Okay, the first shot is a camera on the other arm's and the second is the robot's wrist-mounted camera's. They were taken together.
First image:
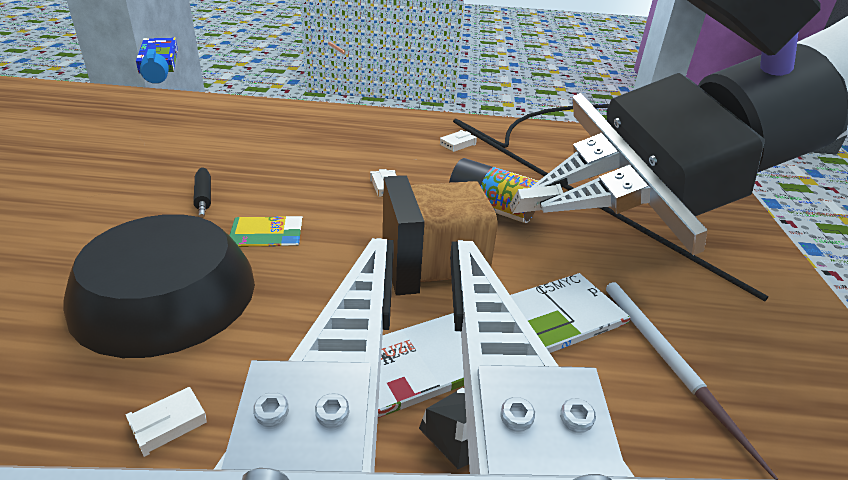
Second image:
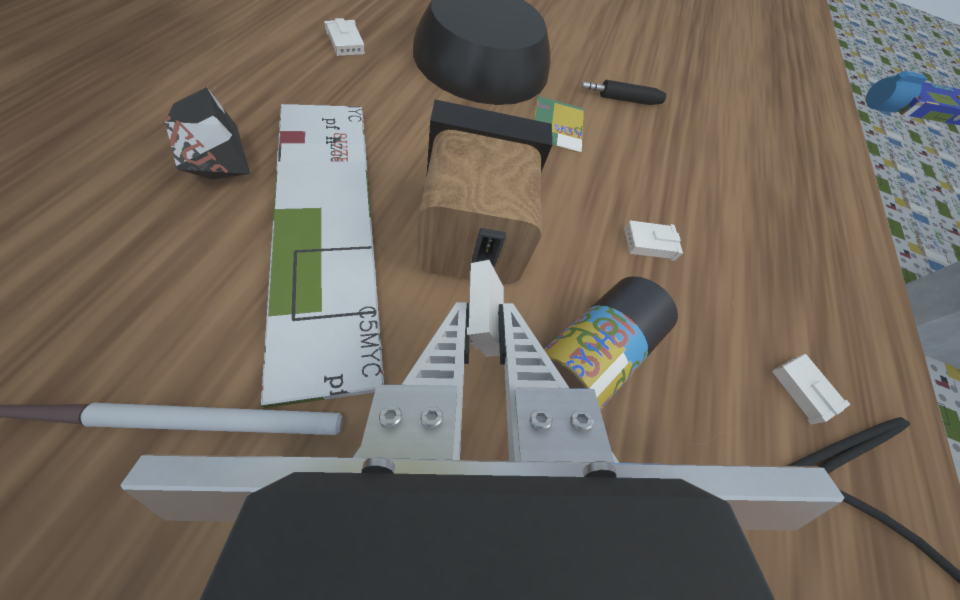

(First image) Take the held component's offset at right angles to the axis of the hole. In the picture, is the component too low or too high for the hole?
It's too high in the picture.
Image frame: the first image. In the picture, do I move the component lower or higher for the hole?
Move it lower in the picture.
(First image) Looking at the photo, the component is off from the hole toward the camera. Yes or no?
Yes
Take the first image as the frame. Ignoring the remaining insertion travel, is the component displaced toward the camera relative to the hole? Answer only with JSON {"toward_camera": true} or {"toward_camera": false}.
{"toward_camera": true}
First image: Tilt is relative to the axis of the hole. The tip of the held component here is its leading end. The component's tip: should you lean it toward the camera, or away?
away
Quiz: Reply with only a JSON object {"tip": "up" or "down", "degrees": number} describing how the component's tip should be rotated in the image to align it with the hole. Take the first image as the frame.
{"tip": "up", "degrees": 2}
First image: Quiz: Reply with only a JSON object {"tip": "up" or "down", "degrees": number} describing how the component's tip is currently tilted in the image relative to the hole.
{"tip": "down", "degrees": 2}
